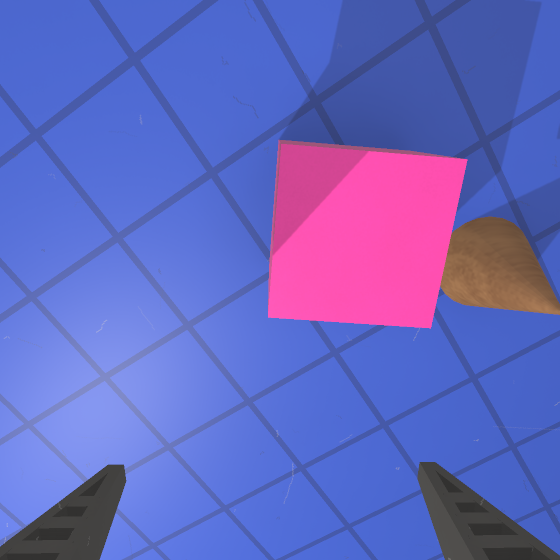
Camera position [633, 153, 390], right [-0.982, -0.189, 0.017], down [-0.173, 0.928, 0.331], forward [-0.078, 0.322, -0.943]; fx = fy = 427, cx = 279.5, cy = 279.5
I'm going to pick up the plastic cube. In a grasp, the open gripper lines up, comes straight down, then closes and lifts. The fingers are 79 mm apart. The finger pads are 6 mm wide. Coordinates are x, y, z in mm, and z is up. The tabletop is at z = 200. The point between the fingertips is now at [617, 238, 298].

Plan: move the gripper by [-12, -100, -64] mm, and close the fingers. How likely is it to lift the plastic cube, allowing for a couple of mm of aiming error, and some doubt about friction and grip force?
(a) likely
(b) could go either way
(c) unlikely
c

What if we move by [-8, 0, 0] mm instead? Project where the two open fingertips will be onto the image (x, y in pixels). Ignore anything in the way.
[154, 476] and [446, 474]

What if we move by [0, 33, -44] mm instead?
[155, 453] and [357, 451]

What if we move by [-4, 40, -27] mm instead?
[152, 505] and [372, 503]

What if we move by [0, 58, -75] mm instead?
[167, 449] and [332, 448]
